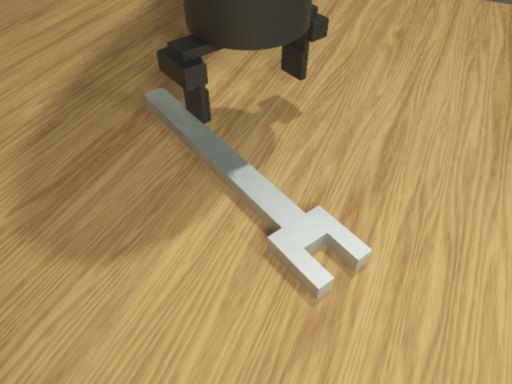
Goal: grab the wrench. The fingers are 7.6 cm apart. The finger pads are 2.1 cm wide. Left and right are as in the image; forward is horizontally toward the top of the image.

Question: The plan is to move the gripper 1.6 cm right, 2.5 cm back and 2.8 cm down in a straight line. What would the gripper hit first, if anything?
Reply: The wrench
